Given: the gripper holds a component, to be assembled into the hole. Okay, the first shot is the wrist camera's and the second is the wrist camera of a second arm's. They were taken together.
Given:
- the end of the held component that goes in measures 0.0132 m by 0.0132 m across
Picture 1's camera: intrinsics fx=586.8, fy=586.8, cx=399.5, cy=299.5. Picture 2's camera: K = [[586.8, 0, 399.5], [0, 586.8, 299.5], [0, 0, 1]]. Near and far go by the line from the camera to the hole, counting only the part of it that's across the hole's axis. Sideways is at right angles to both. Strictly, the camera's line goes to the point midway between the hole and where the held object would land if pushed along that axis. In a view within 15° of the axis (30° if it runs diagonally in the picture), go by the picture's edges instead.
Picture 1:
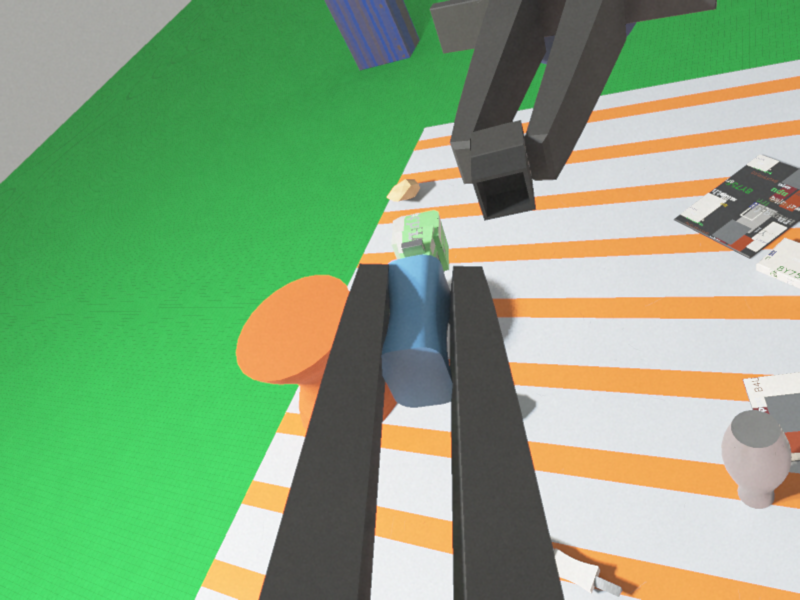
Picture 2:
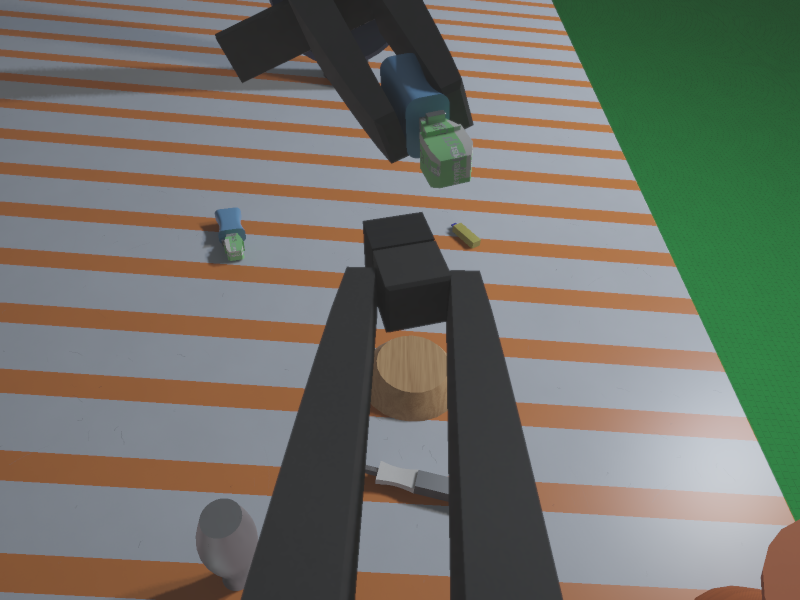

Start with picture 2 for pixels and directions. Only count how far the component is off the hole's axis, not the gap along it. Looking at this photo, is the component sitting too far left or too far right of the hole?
It's sitting too far right.

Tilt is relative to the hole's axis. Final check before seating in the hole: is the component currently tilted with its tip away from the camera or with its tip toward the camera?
It is tilted with its tip 2° away from the camera.

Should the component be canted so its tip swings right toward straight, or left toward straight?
Left

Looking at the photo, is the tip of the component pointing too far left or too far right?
It's pointing too far right.
